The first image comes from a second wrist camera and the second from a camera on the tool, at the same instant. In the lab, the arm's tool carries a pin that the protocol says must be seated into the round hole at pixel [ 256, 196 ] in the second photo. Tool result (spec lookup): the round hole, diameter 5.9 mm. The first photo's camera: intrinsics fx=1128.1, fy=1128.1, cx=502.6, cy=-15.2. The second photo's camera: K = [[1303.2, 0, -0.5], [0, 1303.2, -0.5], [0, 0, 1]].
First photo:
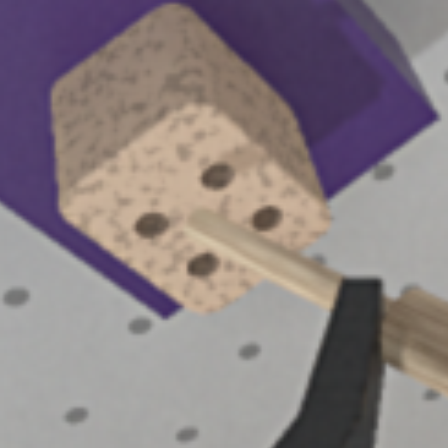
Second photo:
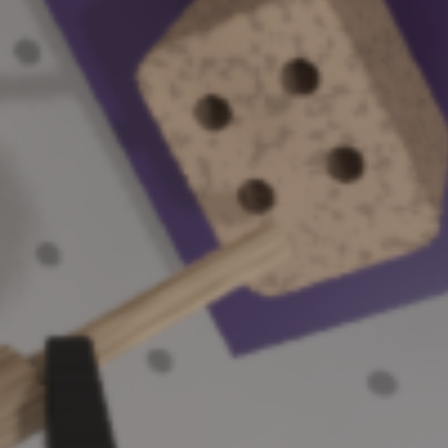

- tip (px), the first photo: (197, 223)
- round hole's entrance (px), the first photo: (217, 176)
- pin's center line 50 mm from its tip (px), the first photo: (428, 338)
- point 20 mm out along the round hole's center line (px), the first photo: (238, 254)
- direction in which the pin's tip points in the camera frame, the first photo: [-0.79, -0.20, 0.57]
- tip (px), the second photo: (276, 239)
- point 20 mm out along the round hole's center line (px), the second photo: (228, 255)
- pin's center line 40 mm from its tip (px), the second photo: (55, 367)
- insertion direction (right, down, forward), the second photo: [0.36, -0.26, 0.89]
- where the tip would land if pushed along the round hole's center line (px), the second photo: (289, 206)
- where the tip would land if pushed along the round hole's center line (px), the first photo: (188, 180)
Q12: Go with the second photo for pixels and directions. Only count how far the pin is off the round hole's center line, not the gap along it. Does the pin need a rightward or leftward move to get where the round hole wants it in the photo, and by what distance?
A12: Leftward, 5.0 mm
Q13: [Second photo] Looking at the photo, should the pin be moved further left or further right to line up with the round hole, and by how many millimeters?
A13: Further left, 5.0 mm
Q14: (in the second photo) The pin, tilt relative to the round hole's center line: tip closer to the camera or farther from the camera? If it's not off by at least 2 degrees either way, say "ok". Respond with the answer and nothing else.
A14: closer
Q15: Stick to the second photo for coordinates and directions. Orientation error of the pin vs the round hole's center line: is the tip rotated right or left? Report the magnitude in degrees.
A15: right, 27.4 degrees
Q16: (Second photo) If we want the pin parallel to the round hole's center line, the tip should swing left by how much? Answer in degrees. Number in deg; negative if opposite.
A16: +27.4
